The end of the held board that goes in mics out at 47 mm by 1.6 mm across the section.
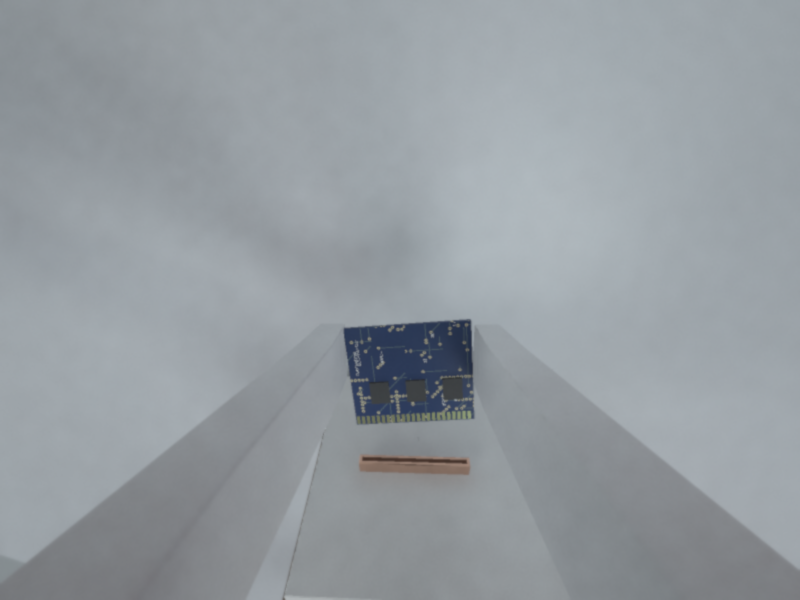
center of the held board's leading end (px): (415, 421)
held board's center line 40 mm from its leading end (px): (406, 328)
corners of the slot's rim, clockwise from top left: (362, 456), (466, 459), (467, 463), (362, 460)
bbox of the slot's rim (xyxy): [362, 456, 467, 463]
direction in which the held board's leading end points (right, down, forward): [0.09, 0.95, 0.28]
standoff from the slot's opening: 29.0 mm
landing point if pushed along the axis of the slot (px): (414, 460)
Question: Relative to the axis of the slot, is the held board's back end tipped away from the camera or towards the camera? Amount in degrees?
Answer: away, 18 degrees
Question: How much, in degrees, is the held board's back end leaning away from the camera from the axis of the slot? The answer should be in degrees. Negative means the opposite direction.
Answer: +18
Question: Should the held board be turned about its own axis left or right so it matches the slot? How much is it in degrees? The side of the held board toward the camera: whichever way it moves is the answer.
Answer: left, 1 degree
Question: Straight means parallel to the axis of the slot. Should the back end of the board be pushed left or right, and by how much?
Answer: Right, 5°
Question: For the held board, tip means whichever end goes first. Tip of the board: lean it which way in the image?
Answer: Left
